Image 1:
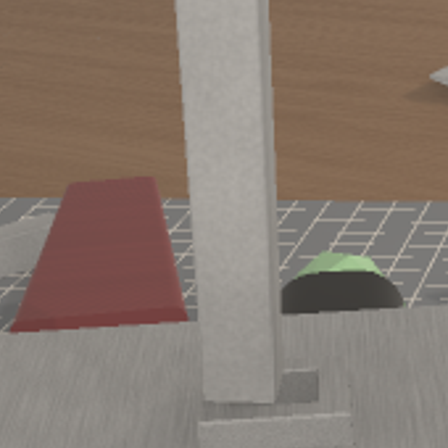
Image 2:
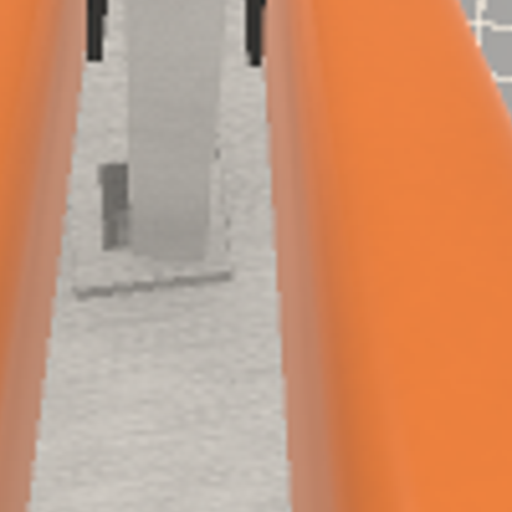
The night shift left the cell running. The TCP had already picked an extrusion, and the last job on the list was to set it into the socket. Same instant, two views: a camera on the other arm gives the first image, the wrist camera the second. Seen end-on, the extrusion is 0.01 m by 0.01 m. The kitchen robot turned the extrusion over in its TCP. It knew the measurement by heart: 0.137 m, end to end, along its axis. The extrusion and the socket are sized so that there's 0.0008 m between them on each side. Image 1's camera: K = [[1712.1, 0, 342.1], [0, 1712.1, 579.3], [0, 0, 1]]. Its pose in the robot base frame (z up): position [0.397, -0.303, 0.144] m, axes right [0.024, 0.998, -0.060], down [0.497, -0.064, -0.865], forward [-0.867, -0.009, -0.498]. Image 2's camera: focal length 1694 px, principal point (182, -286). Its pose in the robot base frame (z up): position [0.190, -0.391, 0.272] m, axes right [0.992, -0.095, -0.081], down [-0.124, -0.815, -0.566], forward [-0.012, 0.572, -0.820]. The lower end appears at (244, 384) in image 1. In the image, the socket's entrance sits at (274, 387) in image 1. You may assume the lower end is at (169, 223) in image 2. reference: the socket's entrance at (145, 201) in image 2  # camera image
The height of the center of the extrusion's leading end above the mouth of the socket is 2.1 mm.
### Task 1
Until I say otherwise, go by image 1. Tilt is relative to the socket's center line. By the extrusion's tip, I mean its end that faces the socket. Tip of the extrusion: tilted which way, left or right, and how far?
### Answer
2° to the left
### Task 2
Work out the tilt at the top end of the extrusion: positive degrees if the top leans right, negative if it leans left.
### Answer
+2°
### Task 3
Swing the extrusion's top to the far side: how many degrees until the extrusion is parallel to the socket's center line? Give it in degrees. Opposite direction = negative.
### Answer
6
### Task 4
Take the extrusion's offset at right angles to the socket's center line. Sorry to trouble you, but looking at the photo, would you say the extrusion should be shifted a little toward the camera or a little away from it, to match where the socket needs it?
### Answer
away
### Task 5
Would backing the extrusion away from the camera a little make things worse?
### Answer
No
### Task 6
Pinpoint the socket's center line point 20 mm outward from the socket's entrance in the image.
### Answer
(263, 251)
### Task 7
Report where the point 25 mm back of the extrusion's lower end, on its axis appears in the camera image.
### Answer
(234, 215)
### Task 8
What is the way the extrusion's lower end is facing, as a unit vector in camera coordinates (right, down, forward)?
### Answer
[0.02, 0.81, 0.58]
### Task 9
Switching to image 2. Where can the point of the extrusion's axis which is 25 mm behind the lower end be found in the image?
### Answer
(171, 146)
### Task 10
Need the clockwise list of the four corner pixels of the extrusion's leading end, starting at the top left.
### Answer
(133, 185), (207, 188), (206, 261), (129, 259)
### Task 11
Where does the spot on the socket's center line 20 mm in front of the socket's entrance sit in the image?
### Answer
(129, 148)
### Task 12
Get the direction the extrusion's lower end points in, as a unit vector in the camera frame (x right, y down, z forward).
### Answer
[-0.02, 0.61, 0.79]
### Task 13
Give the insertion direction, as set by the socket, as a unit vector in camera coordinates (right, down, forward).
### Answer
[0.08, 0.57, 0.82]
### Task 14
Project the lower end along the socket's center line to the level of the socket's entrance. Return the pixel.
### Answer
(170, 228)
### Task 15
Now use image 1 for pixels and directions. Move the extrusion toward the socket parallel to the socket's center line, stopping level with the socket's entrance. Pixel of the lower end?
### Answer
(245, 397)
